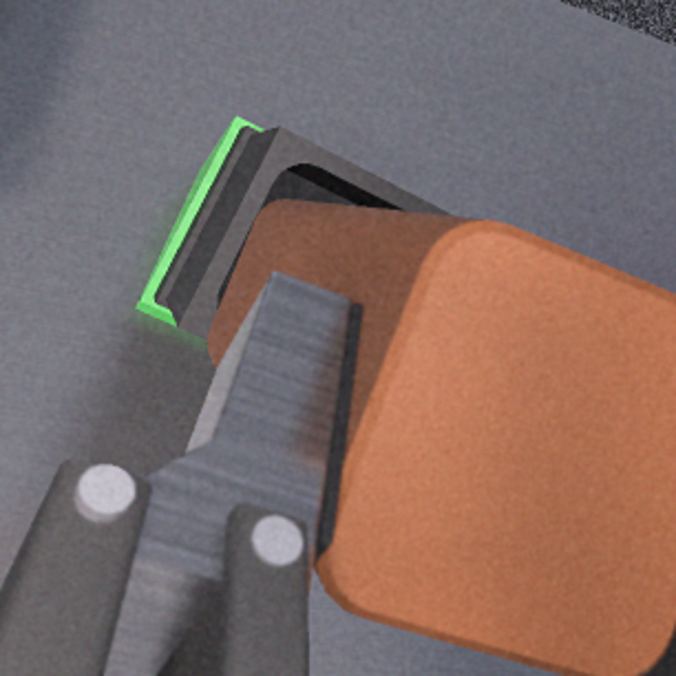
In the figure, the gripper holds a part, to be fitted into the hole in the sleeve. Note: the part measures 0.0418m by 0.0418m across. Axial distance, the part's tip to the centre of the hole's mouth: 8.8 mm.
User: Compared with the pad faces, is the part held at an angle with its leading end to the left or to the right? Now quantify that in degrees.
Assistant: 0°
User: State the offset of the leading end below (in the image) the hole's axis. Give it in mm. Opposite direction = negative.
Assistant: 6.8
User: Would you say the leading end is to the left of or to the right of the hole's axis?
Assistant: left
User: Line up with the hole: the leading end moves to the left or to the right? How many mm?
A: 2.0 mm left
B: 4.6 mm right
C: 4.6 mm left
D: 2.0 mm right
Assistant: B
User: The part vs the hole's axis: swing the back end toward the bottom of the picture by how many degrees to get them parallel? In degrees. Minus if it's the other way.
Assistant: 0
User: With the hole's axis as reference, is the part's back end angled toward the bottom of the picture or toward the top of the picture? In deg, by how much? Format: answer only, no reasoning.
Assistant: 0°
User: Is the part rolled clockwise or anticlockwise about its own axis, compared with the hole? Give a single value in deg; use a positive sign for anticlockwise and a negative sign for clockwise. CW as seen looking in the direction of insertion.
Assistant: 4
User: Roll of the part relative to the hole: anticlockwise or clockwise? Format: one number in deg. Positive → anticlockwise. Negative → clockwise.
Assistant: 4
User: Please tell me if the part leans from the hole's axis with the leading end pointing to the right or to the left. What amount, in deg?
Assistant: 1° right
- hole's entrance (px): [328, 272]
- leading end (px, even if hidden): [316, 305]
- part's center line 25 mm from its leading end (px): [336, 317]
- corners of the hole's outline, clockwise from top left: [288, 151], [444, 230], [368, 390], [204, 317]
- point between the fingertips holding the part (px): [486, 407]
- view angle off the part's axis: 11°
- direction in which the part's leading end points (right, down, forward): [-0.32, 0.01, 0.95]
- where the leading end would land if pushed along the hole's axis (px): [310, 301]
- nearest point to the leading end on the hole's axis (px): [336, 275]
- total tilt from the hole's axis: 1°
